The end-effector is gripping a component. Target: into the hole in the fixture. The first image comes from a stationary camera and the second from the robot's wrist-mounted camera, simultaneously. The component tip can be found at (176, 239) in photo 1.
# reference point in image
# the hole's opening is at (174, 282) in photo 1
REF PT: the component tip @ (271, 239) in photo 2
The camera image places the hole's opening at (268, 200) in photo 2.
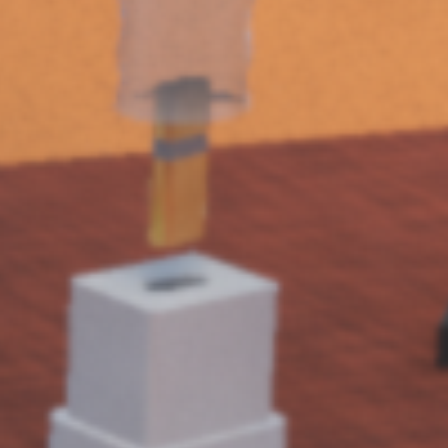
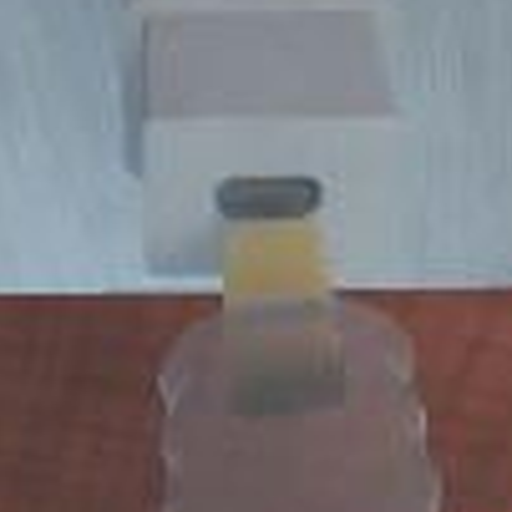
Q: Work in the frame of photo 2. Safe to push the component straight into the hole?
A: Not yet. Twist the component 8 degrees clockwise, as seen from its rear end. Then slide it straight in.
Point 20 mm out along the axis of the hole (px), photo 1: (181, 126)
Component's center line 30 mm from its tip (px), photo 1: (187, 2)
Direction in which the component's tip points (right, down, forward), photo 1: [-0.08, 0.91, 0.41]
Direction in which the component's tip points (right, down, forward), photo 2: [-0.02, -0.71, 0.70]
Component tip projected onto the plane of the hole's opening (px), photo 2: (267, 201)
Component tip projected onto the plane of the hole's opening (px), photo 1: (174, 281)
